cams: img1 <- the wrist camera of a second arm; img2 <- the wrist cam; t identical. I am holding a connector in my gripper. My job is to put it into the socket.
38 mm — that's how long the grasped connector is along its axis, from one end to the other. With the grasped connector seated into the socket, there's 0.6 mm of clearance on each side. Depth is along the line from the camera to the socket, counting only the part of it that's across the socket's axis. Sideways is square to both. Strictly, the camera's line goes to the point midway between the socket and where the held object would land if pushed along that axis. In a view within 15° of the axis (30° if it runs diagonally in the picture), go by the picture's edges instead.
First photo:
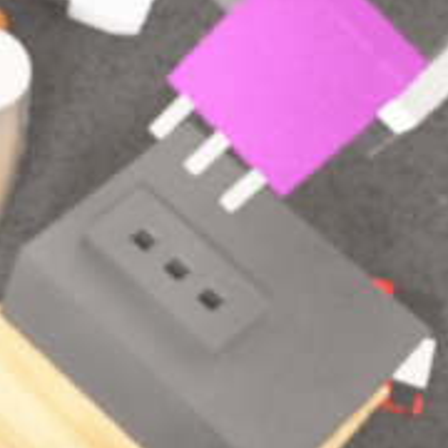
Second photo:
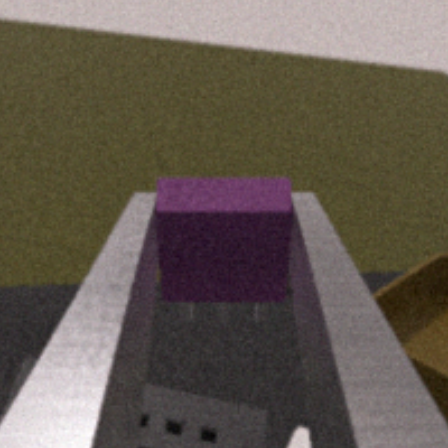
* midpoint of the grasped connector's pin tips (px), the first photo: (193, 166)
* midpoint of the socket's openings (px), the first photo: (177, 267)
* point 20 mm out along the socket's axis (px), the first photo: (213, 202)
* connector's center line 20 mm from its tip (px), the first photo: (275, 89)
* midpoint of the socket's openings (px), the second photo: (174, 427)
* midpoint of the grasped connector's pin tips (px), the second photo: (224, 316)
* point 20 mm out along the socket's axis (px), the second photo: (193, 359)
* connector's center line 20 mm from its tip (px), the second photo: (224, 256)
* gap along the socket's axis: 29.5 mm
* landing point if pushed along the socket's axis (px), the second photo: (195, 417)
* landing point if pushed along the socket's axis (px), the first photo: (142, 264)

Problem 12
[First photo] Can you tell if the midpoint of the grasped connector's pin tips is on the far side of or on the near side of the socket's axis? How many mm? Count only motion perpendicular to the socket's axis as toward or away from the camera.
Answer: 3.0 mm to the near side

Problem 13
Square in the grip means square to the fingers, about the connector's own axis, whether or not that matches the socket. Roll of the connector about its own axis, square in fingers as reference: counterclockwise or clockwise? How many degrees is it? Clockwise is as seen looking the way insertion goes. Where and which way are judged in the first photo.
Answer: 0 degrees

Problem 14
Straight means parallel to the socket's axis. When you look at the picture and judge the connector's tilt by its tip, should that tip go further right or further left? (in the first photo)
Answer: The tip should go further right.

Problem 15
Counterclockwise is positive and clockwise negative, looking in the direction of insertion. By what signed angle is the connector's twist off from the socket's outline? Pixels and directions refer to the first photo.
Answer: +6°

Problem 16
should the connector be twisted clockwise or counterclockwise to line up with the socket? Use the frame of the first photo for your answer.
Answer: clockwise

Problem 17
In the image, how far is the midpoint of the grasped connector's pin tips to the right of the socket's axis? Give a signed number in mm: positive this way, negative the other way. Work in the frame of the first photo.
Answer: -5.5

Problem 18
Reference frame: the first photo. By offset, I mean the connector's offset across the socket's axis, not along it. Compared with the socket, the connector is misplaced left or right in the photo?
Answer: Left

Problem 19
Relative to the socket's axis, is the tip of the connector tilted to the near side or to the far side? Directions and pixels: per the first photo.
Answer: near side

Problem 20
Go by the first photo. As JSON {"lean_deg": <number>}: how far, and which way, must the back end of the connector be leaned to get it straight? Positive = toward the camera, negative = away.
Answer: {"lean_deg": 13}

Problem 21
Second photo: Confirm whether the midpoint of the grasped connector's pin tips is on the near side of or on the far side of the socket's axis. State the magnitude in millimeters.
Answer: 4.9 mm to the far side
